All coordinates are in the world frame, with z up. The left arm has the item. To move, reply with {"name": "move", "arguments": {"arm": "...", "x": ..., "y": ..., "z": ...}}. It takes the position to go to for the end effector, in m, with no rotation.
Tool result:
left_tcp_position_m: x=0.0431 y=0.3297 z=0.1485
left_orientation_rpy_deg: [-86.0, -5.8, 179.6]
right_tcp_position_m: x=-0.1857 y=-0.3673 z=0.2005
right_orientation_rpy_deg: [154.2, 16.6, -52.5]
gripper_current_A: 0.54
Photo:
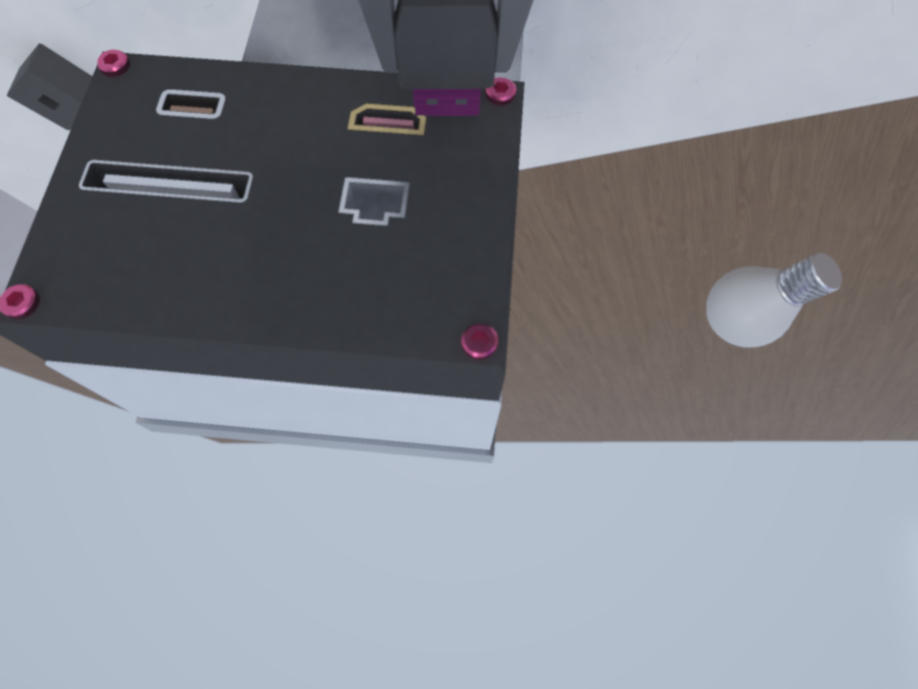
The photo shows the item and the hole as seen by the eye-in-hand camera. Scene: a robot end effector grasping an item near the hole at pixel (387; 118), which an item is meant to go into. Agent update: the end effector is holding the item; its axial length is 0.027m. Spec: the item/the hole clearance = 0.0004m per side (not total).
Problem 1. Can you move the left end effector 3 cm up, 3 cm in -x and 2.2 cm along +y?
{"name": "move", "arguments": {"arm": "left", "x": 0.0131, "y": 0.3517, "z": 0.1785}}
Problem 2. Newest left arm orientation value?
[-86.0, -5.8, 179.6]
